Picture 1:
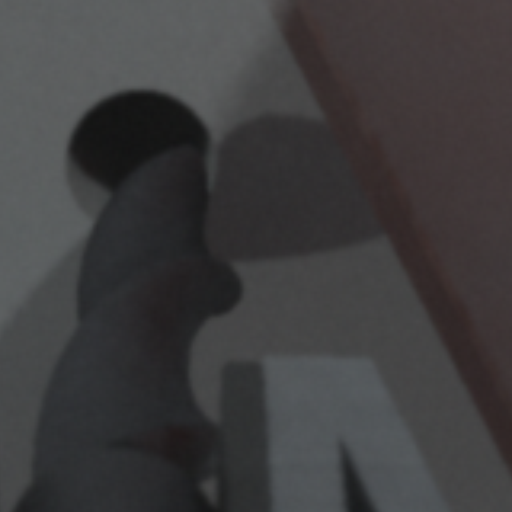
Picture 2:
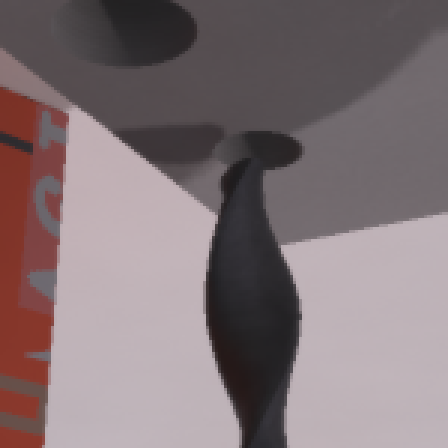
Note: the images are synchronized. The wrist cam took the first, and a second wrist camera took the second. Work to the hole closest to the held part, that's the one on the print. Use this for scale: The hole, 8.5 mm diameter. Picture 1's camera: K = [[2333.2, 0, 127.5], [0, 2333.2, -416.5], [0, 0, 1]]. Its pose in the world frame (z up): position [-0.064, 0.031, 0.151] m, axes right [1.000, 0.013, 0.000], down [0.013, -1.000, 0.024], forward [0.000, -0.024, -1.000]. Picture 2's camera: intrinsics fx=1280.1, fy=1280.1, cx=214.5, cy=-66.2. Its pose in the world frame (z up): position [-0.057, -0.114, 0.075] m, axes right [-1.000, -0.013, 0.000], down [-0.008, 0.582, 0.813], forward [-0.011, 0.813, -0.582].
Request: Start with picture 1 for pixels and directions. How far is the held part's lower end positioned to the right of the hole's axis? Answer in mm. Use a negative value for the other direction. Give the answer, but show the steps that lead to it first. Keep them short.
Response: Leading end at [171, 217], hole at [140, 163]
Gap along the axis ≈ 3.5 mm
Pushed straight in, it lands at [170, 199]
Its miss has a component of 28.3 px to the right
Scale that way ≈ 17.91 px/mm
Offset = 28.3 / 17.91 = 1.6 mm
=> 1.6
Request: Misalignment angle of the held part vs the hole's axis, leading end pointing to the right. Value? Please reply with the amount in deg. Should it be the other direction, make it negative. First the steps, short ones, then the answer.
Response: Leading end at [171, 217]
30 mm back along its center line: [137, 425]
If it were straight, that would be at [185, 431]
The difference has a component of 47.1 px to the left
At about 24.09 px/mm, that's 47.1 / 24.09 = 2.0 mm
Its tail end leans asin(2.0 / 30) = 4° that way, so its leading end points to the right
=> 4
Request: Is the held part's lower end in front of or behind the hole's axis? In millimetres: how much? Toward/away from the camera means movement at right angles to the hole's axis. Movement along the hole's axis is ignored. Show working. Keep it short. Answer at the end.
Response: Picture 1: leading end at [171, 217], hole at [140, 163]
Picture 2: leading end at [241, 176], hole at [258, 151]
Let g be the gap along the axis, d the offset away from picture 1's camera, and s the offset to the right in picture 1
s ≈ 1.6 mm
In picture 1 it looks 2.9 mm out along the axis: 0.26 g + 0.96 d - 0.02 s = 2.9
In picture 2 it looks 2.2 mm out along the axis: 0.9 g - 0.44 d = 2.2
Solving: g = 3.5 mm, d = 2.1 mm
=> Behind, 2.1 mm
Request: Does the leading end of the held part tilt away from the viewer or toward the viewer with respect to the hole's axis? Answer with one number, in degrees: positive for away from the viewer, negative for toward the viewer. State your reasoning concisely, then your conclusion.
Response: Leading end at [171, 217]
30 mm back along its center line: [137, 425]
If it were straight, that would be at [185, 431]
The difference has a component of 7.8 px toward the viewer
At about 23.87 px/mm, that's 7.8 / 23.87 = 0.3 mm
Its tail end leans asin(0.3 / 30) = 1° that way, so its leading end points away from the viewer
=> 1
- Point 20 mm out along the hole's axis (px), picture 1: [143, 279]
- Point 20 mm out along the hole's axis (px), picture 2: [263, 366]
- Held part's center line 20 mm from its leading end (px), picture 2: [260, 402]
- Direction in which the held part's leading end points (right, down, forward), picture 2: [-0.07, -0.82, 0.57]
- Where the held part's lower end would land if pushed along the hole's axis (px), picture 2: [241, 142]
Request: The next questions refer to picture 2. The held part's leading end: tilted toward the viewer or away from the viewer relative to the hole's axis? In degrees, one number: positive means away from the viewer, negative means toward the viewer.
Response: -1
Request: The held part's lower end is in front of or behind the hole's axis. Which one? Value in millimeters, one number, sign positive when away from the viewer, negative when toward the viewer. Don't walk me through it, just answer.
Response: -2.0
